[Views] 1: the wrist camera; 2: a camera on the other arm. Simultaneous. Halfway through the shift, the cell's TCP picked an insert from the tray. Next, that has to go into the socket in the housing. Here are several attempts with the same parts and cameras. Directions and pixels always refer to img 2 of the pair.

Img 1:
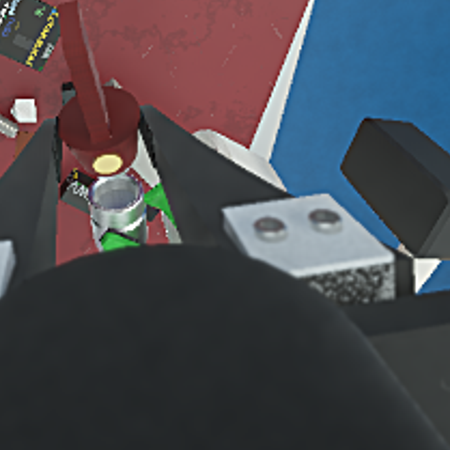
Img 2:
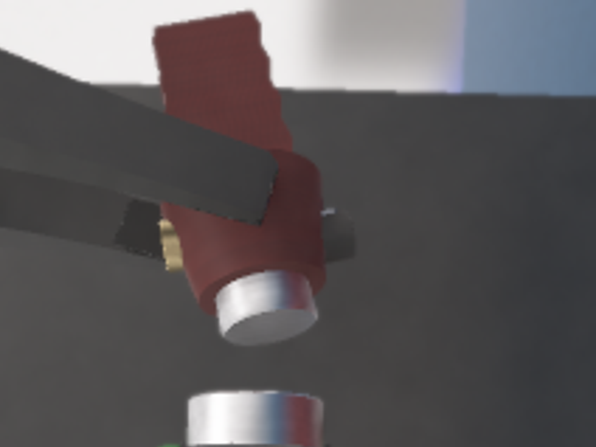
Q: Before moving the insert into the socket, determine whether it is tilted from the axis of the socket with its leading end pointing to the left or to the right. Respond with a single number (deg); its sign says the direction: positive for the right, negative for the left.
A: 11.9
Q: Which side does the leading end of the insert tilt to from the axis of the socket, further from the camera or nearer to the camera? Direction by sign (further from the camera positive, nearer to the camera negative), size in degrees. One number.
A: -6.4
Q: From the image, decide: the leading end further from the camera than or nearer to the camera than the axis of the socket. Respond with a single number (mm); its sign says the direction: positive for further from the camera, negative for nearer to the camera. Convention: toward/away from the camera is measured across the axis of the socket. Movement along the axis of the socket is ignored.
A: 0.0
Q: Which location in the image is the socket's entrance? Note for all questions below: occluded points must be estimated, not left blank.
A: (255, 400)
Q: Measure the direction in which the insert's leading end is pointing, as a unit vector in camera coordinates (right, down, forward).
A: [0.17, 0.89, -0.41]
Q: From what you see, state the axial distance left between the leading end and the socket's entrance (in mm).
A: 11.6

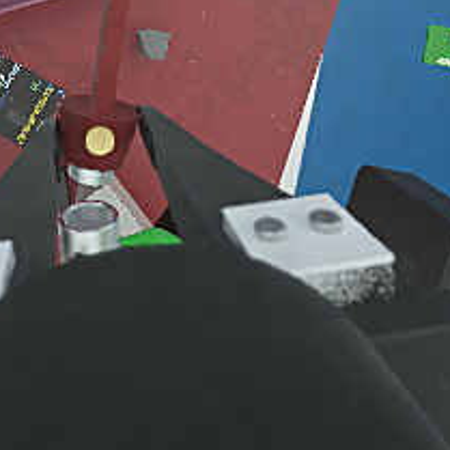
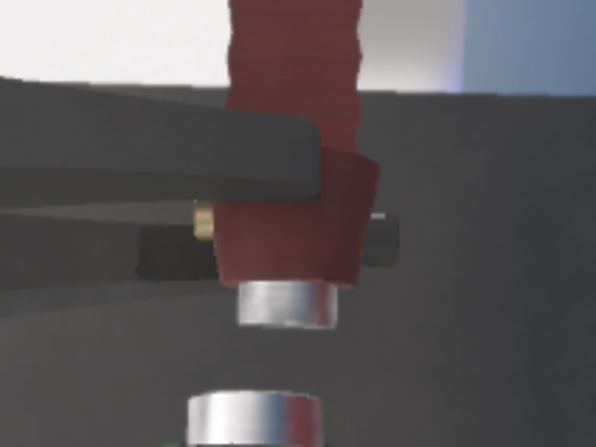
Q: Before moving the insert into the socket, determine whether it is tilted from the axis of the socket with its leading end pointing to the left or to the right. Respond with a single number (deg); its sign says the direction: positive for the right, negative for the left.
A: -1.2
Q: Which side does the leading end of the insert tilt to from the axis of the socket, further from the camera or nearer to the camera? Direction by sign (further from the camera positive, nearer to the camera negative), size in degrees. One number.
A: 12.2
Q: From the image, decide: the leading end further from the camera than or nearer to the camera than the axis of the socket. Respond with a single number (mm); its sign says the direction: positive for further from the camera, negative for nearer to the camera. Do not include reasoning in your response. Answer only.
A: -1.6
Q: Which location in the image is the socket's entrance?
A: (255, 400)
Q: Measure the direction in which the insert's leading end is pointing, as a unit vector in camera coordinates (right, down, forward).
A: [-0.03, 0.99, -0.10]
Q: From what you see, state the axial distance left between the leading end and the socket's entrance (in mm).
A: 11.6

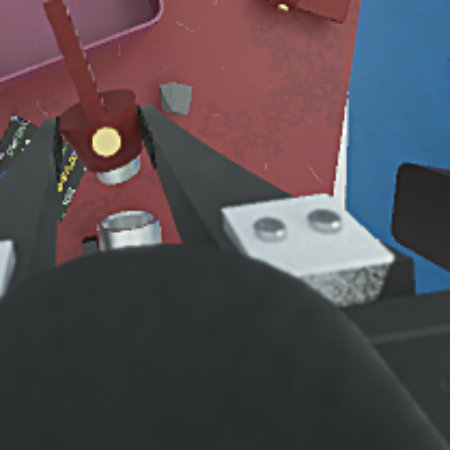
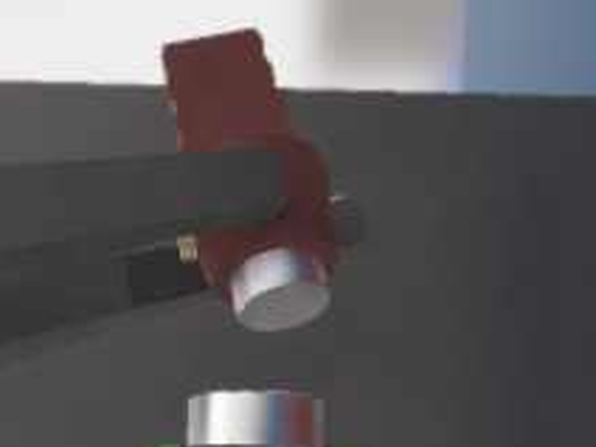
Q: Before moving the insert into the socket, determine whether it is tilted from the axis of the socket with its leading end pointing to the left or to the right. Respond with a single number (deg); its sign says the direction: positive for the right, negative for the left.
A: 13.7
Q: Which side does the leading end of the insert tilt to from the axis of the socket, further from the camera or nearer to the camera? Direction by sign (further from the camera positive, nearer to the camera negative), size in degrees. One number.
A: -13.2
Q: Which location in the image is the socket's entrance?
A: (255, 400)
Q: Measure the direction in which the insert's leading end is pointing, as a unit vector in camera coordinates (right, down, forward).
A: [0.19, 0.83, -0.52]
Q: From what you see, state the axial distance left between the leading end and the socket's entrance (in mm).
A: 15.0

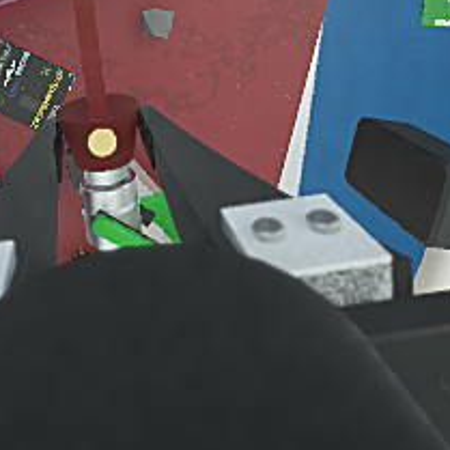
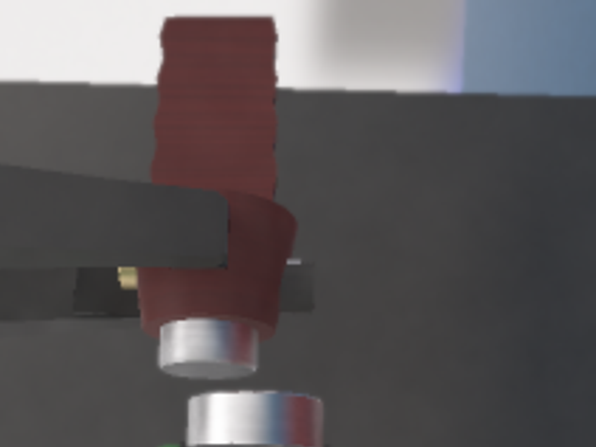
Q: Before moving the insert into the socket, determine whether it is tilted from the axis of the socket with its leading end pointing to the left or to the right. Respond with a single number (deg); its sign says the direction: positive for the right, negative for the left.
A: 0.0
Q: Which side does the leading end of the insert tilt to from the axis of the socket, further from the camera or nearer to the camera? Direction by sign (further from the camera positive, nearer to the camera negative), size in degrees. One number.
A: 0.0
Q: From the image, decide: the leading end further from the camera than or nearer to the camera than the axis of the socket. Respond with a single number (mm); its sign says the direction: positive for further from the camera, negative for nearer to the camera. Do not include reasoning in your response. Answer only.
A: 0.4
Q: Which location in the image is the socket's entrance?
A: (255, 400)
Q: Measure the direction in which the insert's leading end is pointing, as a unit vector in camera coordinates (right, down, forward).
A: [-0.03, 0.95, -0.31]
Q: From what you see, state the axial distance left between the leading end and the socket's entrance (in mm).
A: 4.6
